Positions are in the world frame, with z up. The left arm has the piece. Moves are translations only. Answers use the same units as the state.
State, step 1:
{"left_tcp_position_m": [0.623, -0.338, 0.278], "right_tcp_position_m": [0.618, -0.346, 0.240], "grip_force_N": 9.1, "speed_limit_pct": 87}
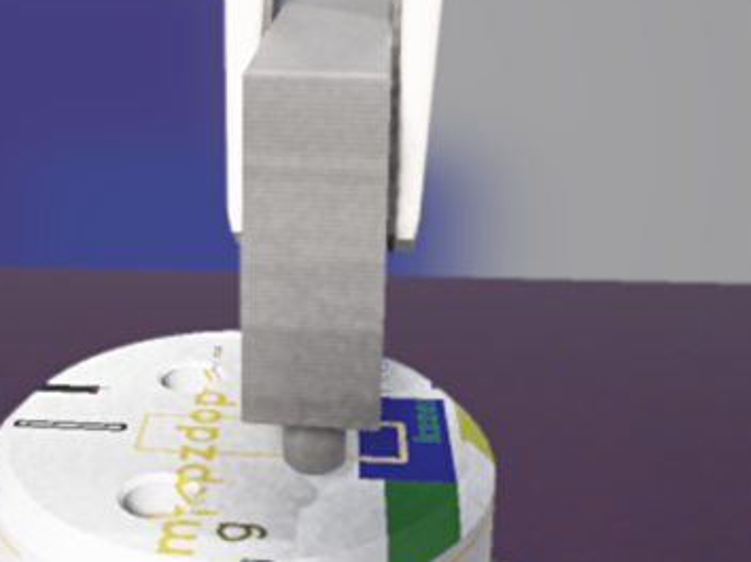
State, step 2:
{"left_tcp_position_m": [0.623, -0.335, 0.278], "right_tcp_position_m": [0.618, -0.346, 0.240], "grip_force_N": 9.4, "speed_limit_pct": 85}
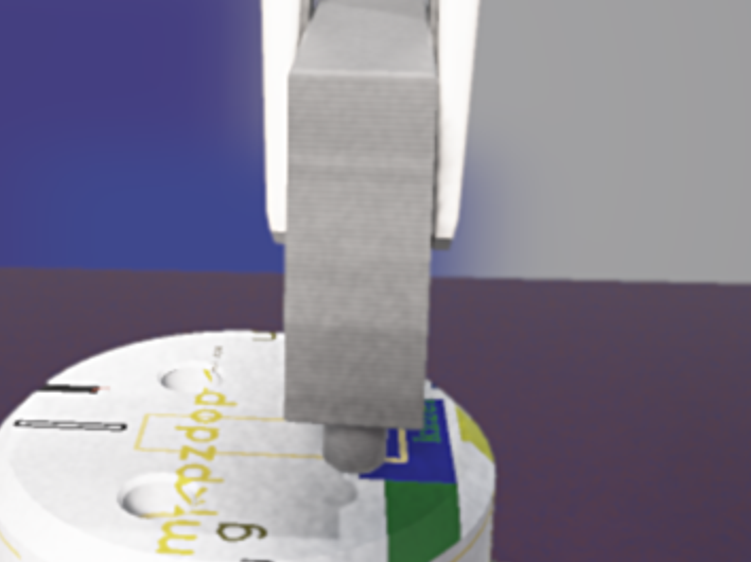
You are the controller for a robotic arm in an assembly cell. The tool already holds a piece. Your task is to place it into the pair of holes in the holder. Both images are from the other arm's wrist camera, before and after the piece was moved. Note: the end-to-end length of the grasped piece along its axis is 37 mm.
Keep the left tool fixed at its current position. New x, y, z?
[0.623, -0.335, 0.278]
